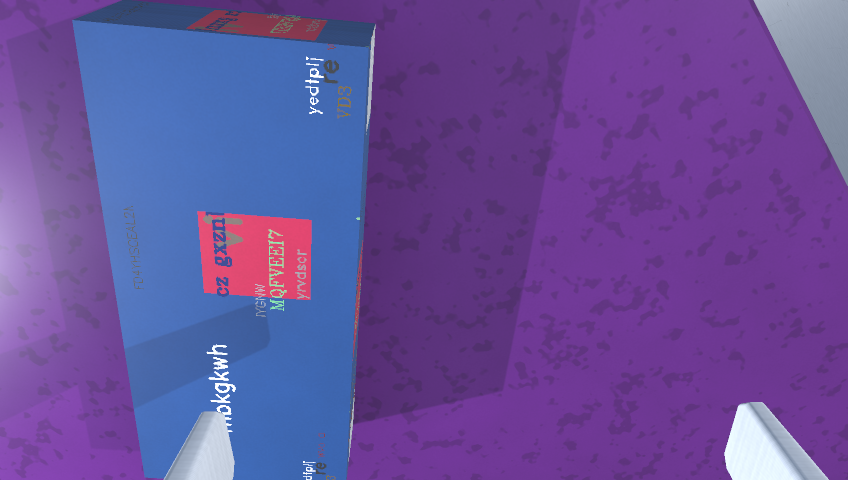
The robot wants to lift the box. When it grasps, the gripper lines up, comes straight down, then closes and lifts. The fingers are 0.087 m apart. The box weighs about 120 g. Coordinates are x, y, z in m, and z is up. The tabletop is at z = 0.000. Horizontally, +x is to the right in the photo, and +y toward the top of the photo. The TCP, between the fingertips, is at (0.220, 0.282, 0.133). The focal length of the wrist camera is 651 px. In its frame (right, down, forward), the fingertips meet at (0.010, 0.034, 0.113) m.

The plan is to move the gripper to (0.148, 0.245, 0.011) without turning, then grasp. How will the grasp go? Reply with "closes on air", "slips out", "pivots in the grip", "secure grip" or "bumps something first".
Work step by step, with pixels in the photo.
Open fingertips: (129, 264) and (369, 260)
Their height above the table: 0.011 m
Way in: clear.
The fingers overlap it by 0.024 m from their tips.
Width at the pads: 0.079 m
Once gripped, the pads press on it about 5° from head-on.
Weight: about 120 g
Center of mass: (248, 273), 0.001 m horizontally from the middle of where it's gripped
The pads can hold that.
Answer: secure grip

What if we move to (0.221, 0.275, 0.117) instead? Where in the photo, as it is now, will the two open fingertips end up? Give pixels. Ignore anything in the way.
(260, 403) and (695, 396)

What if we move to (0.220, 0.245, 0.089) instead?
(291, 414) and (625, 408)
